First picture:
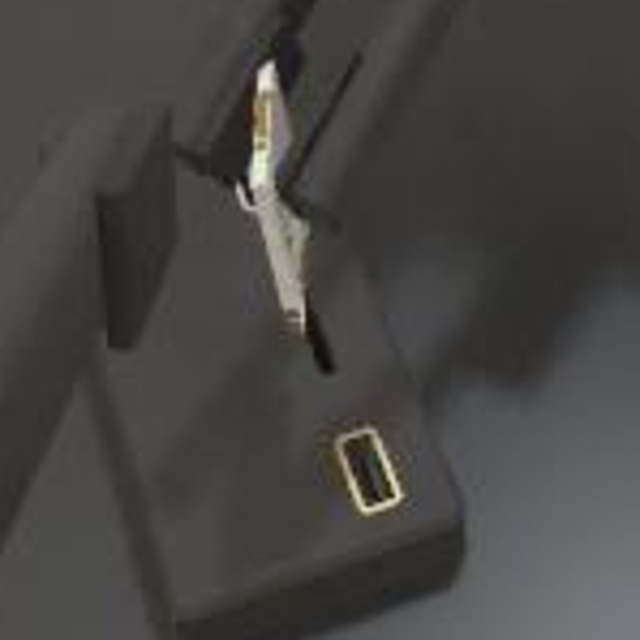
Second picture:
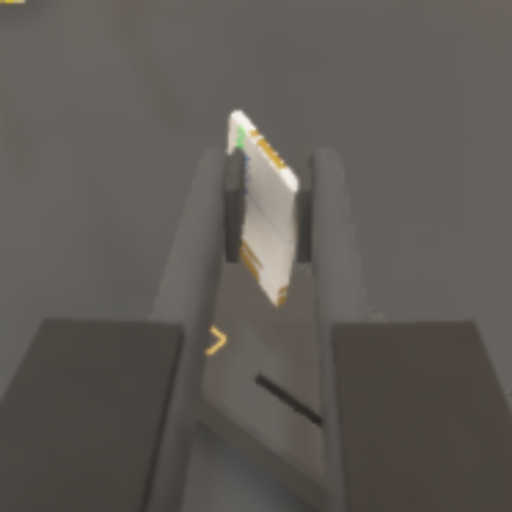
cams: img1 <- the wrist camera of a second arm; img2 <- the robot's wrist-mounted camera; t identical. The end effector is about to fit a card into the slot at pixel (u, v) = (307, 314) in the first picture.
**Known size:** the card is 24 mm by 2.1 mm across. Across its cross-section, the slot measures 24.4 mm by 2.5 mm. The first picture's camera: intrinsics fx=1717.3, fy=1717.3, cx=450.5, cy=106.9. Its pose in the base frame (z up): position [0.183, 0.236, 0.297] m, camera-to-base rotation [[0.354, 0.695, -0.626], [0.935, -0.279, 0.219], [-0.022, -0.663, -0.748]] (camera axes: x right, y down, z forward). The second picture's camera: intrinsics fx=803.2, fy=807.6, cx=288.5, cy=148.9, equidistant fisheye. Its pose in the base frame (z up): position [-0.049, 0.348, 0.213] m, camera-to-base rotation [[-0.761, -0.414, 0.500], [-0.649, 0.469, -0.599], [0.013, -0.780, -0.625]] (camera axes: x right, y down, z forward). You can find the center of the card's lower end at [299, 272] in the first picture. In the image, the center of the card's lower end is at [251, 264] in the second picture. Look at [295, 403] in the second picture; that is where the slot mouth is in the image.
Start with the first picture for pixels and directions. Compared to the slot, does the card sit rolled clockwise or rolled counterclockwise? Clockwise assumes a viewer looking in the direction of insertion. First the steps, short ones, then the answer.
Across its leading end, its midline runs from [292, 272] to [306, 271]
Matched to the slot, that would run from [293, 274] to [306, 269]
So it's rolled about 18° clockwise
Answer: Clockwise

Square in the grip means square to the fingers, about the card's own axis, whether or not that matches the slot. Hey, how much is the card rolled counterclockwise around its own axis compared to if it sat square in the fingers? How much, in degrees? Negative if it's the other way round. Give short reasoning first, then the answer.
Across its leading end, its midline runs from [292, 272] to [306, 271]
Square in the fingers, that would run from [294, 270] to [305, 274]
So it's rolled about 31° counterclockwise
Answer: +31

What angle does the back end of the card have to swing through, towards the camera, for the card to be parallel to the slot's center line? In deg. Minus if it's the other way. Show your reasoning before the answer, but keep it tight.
Leading end at [299, 272]
30 mm back along its center line: [264, 131]
If it were straight, that would be at [280, 142]
The difference has a component of 14.2 px farther from the camera
At about 5.49 px/mm, that's 14.2 / 5.49 = 2.6 mm
Its back end leans asin(2.6 / 30) = 5° that way, so its leading end points closer to the camera
Answer: +5

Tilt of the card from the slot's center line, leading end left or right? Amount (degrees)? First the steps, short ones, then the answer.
Leading end at [299, 272]
30 mm back along its center line: [264, 131]
If it were straight, that would be at [280, 142]
The difference has a component of 14.0 px left
At about 7.33 px/mm, that's 14.0 / 7.33 = 1.9 mm
Its back end leans asin(1.9 / 30) = 4° that way, so its leading end points right
Answer: Right, 4 degrees

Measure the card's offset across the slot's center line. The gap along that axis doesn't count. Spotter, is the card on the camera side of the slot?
Yes

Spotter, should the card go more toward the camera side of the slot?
No
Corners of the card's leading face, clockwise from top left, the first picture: [295, 213], [308, 212], [304, 334], [290, 336]
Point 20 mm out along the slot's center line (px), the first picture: [296, 244]
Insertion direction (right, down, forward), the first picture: [0.02, 0.66, 0.75]
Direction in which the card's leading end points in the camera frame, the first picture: [0.10, 0.71, 0.69]
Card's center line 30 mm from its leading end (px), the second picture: [265, 157]
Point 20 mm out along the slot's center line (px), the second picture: [297, 351]
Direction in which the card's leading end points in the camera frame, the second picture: [-0.12, 0.76, 0.64]
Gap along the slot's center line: 33.7 mm
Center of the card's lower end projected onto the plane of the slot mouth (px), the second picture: [254, 359]
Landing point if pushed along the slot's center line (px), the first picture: [317, 393]

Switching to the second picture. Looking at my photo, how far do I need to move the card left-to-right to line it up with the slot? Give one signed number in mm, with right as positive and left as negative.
+9.7 mm

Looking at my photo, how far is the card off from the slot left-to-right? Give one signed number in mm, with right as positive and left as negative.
-9.7 mm

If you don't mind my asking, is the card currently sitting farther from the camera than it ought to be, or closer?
farther

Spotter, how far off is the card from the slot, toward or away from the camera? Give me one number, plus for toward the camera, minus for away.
-12.5 mm
